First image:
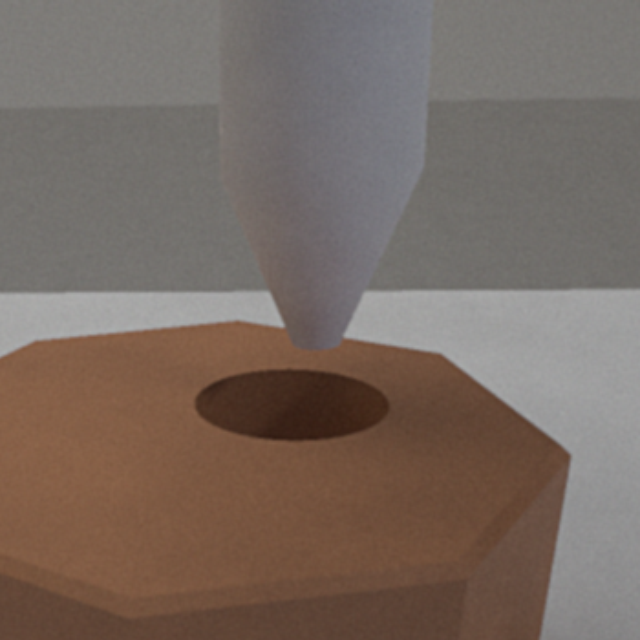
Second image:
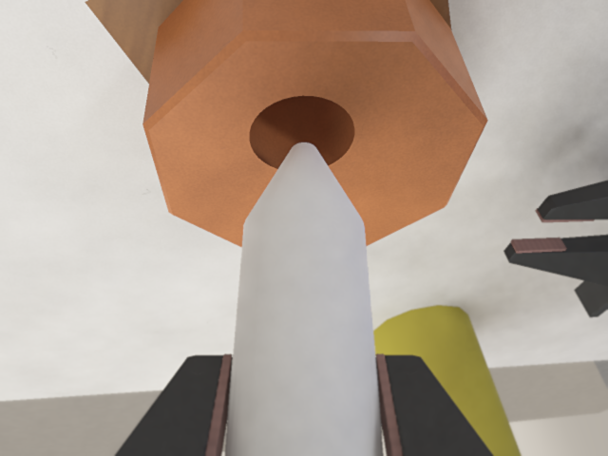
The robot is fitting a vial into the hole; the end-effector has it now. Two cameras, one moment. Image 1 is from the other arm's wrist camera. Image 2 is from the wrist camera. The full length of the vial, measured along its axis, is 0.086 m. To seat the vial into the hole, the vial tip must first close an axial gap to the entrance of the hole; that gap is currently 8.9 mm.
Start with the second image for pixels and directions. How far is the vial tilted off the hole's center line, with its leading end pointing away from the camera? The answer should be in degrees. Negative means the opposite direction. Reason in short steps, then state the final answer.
Leading end at x=304, y=151
50 mm back along its center line: x=304, y=336
If it were straight, that would be at x=322, y=335
The difference has a component of 0.1 px towards the camera
At about 1.89 px/mm, that's 0.1 / 1.89 = 0.1 mm
Its tail end leans asin(0.1 / 50) = 0° that way
So: 0
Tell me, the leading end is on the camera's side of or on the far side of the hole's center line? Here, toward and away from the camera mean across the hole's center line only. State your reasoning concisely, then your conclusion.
The second image: leading end at x=304, y=151, hole at x=302, y=137
The first image: leading end at x=316, y=343, hole at x=290, y=402
Let g be the gap along the axis, d the offset away from the second image's camera, and s the offset to the right in the second image
s ≈ 0.1 mm
In the second image it looks 3.7 mm out along the axis: 0.71 g + 0.7 d = 3.7
In the first image it looks 8.8 mm out along the axis: 0.93 g - 0.16 d - 0.34 s = 8.8
Solving: g = 8.9 mm, d = -3.7 mm
So: Camera's side
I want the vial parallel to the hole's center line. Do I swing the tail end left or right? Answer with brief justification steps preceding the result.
Leading end at x=304, y=151
50 mm back along its center line: x=304, y=336
If it were straight, that would be at x=322, y=335
The difference has a component of 18.0 px left
At about 4.98 px/mm, that's 18.0 / 4.98 = 3.6 mm
Its tail end leans asin(3.6 / 50) = 4° that way, so its leading end points right
So: Right
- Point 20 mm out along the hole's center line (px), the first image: x=296, y=273
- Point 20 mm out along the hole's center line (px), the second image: x=307, y=194
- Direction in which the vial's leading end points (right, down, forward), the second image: [0.00, -0.83, 0.56]
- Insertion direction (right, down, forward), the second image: [-0.07, -0.82, 0.56]
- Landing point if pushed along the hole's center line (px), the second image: x=301, y=127
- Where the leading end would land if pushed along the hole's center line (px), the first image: x=312, y=399
